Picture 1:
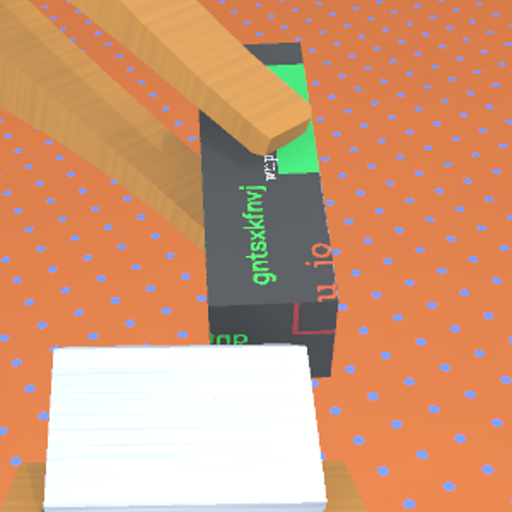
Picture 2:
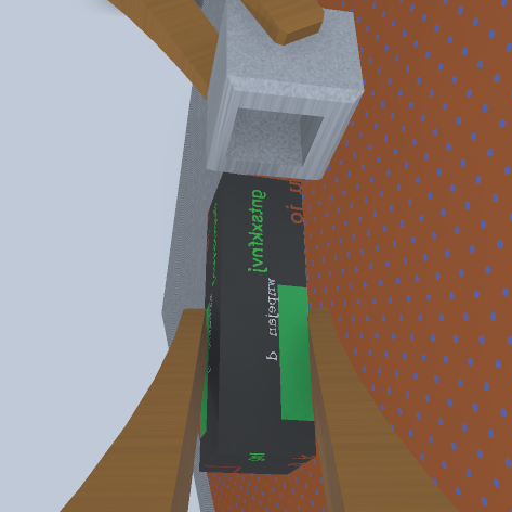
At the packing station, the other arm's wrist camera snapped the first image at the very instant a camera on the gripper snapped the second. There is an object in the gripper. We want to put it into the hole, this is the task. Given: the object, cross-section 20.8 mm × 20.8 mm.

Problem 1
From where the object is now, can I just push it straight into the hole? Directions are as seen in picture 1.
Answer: Not yet. Turn the object 3° counterclockwise, as seen from its tail end. Move the object 16 mm left and 1 mm to the far side. Then guide it straight in.
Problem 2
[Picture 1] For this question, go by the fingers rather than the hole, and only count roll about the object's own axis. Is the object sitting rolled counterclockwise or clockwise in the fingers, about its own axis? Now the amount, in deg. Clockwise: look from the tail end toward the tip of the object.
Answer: Clockwise, 15°
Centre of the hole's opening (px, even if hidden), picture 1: (179, 393)
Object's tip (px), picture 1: (272, 343)
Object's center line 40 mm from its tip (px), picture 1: (256, 178)
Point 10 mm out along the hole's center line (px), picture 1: (177, 345)
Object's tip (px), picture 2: (252, 197)
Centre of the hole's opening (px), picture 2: (272, 138)
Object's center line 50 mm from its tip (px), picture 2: (254, 382)
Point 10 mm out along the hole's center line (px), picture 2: (273, 171)
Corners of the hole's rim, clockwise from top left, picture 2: (238, 107), (324, 116), (302, 166), (224, 159)
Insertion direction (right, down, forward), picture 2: [-0.03, -0.85, 0.53]
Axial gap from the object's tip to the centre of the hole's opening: 8 mm
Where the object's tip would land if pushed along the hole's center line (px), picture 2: (252, 172)
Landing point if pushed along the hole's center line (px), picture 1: (276, 383)
